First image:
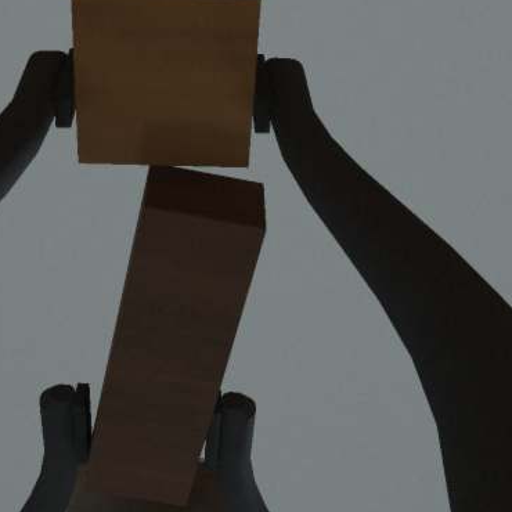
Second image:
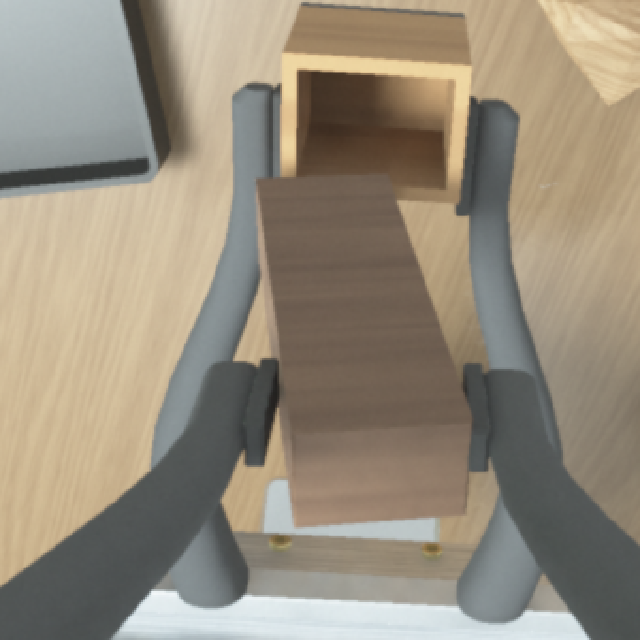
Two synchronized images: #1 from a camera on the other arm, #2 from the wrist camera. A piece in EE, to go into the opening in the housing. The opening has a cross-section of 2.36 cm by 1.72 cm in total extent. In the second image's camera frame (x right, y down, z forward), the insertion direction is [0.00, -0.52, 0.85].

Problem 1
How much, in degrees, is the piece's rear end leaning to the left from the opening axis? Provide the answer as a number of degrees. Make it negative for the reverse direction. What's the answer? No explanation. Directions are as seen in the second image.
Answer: -10
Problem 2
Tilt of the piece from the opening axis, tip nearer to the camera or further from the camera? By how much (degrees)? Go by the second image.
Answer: 3° nearer
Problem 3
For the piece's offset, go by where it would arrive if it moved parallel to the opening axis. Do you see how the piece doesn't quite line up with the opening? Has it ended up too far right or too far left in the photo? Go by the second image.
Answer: It's ended up too far left.
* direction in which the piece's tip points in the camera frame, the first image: [0.22, -0.87, -0.45]
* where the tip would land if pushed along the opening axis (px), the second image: [324, 207]
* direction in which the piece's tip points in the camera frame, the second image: [-0.17, -0.58, 0.79]
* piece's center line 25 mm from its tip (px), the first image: [177, 309]
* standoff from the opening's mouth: 0.0040 m
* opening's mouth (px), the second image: [373, 130]
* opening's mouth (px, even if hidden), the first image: [165, 129]
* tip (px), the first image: [206, 193]
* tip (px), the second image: [322, 216]
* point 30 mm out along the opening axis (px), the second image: [366, 201]
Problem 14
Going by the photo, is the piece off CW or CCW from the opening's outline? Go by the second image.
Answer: It's off 2° CCW.
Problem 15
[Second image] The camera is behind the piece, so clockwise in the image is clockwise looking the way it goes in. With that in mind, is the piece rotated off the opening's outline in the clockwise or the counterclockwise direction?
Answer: It's rotated off in the counterclockwise direction.
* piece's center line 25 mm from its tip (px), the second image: [340, 295]
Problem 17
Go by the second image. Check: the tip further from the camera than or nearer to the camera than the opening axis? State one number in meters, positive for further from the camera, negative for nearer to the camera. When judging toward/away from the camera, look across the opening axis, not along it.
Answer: 0.0134
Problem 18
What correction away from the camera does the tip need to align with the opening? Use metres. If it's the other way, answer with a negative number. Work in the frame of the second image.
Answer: -0.0134
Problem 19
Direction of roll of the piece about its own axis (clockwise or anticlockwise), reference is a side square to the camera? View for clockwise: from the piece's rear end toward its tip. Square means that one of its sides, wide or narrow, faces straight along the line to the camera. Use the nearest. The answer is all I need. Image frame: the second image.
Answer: clockwise
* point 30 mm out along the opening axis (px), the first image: [163, 260]
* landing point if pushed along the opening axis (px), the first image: [207, 173]
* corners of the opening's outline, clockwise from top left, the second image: [296, 68], [455, 79], [446, 190], [295, 179]
